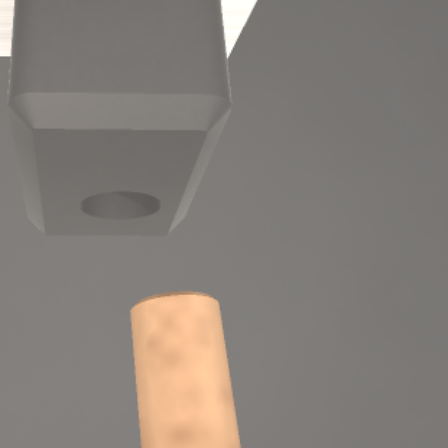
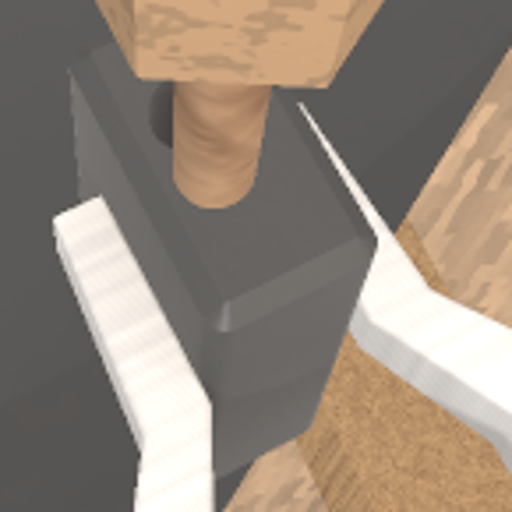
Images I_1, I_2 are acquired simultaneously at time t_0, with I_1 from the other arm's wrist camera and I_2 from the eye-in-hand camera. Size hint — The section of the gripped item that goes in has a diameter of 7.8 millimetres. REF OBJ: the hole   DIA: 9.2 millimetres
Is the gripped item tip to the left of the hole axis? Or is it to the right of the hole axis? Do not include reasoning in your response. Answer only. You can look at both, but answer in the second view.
Right

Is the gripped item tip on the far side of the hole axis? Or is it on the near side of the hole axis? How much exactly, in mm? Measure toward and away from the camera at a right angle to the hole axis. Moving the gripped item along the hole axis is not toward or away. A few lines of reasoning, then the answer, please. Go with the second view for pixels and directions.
The second view: tip at (213, 169), hole at (192, 112)
The first view: tip at (173, 303), hole at (120, 206)
Let g be the gap along the axis, d the offset away from the second view's camera, and s the offset to the right in the second view
s ≈ 2.6 mm
In the second view it looks -5.1 mm out along the axis: 0.41 g + 0.91 d - 0.02 s = -5.1
In the first view it looks 8.6 mm out along the axis: 0.94 g + 0.27 d - 0.19 s = 8.6
Solving: g = 12.9 mm, d = -11.4 mm
Final answer: Near side, 11.4 mm

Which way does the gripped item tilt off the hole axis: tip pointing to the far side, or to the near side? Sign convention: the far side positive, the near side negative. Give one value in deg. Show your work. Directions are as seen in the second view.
If it were straight, the gripped item would be seen about 22° from end-on
It's seen about 17° from end-on
Its back end leans 22 - 17 = 5° to the near side, so its tip points to the far side
Final answer: 5

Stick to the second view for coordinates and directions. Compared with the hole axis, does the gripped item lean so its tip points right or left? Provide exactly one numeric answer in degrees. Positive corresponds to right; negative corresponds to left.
0
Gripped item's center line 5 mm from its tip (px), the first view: (180, 363)
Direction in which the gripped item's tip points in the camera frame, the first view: [-0.06, -0.84, 0.54]
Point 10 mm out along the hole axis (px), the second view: (195, 70)
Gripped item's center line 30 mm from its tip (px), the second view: (225, 55)
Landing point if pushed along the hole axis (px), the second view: (208, 218)
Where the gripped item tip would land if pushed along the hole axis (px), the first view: (166, 168)

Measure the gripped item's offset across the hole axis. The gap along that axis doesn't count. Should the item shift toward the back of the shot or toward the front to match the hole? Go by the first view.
Toward the back

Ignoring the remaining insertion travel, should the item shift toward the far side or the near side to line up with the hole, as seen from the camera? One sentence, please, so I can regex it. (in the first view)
It should shift toward the far side.

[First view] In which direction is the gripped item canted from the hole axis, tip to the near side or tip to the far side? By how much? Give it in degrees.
Far side, 4°

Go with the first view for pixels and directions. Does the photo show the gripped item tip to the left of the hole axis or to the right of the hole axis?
Right

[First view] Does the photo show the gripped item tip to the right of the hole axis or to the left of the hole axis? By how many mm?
Right, 4.9 mm
